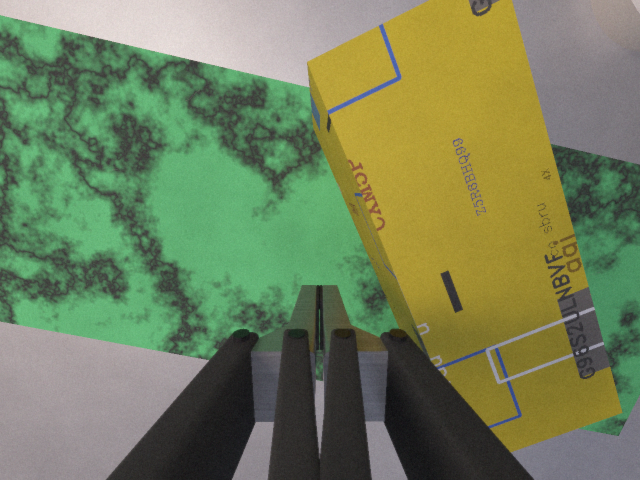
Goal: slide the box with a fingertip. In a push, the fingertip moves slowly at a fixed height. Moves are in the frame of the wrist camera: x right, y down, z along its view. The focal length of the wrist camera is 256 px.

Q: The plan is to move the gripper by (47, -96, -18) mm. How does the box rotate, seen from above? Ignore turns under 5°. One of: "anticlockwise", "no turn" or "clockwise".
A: clockwise

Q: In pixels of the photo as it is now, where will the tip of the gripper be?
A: (441, 68)

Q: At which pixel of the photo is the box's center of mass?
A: (432, 238)

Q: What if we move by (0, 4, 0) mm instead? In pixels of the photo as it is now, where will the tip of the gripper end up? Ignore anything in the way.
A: (319, 316)

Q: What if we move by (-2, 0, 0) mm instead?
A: (315, 307)

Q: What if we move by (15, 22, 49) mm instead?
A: (343, 322)
